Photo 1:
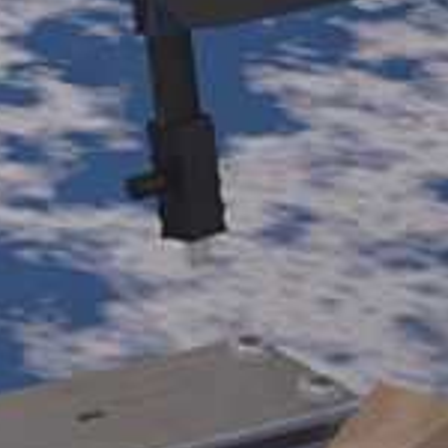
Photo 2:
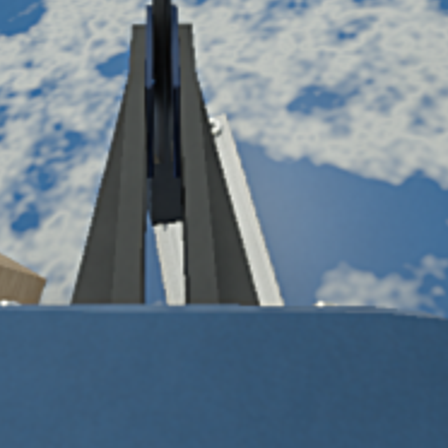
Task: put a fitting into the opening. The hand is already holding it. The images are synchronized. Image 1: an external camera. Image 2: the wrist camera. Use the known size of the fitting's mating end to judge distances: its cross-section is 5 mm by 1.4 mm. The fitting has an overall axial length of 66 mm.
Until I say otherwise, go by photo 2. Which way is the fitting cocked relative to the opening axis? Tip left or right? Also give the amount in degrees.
Left, 15°
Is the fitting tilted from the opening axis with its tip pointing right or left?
Left
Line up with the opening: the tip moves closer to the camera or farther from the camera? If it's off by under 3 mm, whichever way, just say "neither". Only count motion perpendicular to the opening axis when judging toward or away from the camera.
Farther
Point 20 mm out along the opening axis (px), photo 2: (196, 196)
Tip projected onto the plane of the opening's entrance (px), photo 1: (183, 423)
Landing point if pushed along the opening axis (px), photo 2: (189, 291)
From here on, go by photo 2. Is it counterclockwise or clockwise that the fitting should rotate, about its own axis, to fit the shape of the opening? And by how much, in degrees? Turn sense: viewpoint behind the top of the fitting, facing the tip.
Unclear from this view: probably between 26° clockwise and 4° counterclockwise. A closer look or another angle would help.
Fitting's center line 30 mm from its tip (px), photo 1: (173, 73)
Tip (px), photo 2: (164, 227)
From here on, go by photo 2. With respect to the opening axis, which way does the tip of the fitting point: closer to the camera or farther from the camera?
Closer
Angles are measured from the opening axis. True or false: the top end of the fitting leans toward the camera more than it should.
False
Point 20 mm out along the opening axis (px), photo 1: (101, 295)
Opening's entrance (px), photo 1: (91, 415)
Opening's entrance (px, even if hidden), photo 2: (213, 245)
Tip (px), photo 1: (198, 266)
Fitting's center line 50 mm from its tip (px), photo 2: (162, 48)
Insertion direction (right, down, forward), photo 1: [-0.04, 0.97, 0.26]
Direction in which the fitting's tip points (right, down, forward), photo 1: [0.14, 0.99, 0.07]
